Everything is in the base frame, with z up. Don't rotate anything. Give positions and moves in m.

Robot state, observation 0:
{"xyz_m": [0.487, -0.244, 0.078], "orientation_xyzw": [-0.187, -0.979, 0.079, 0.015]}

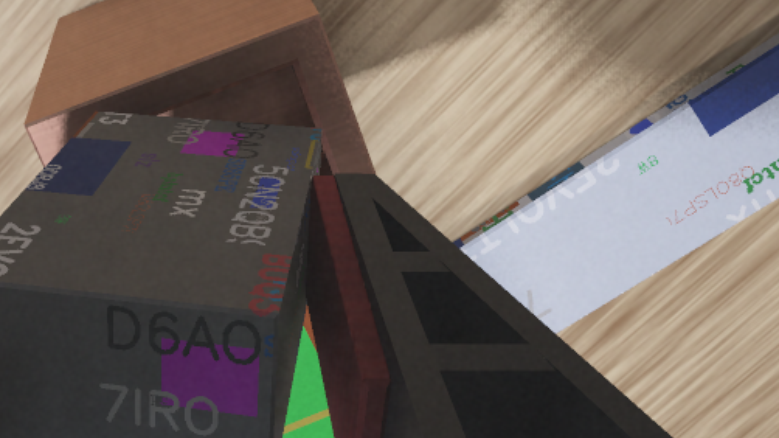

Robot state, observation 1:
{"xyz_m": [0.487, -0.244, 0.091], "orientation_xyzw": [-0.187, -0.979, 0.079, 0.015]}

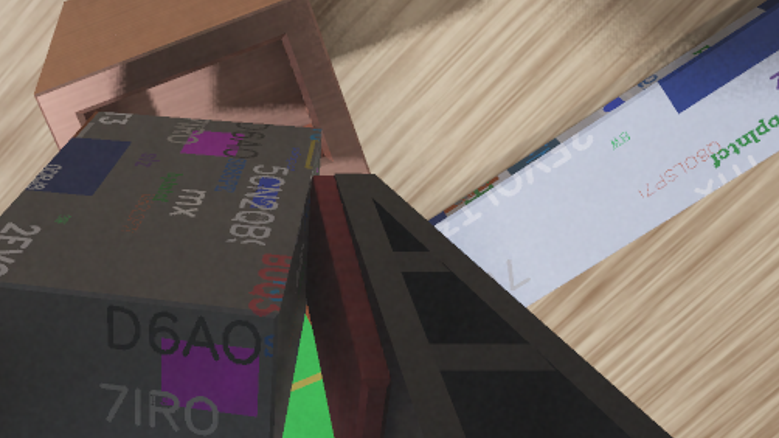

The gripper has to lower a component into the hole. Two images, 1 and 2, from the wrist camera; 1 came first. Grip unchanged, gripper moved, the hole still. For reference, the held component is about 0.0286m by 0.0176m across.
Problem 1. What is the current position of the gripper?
[0.487, -0.244, 0.091]
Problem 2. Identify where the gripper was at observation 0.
[0.487, -0.244, 0.078]
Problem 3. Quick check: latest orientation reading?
[-0.187, -0.979, 0.079, 0.015]
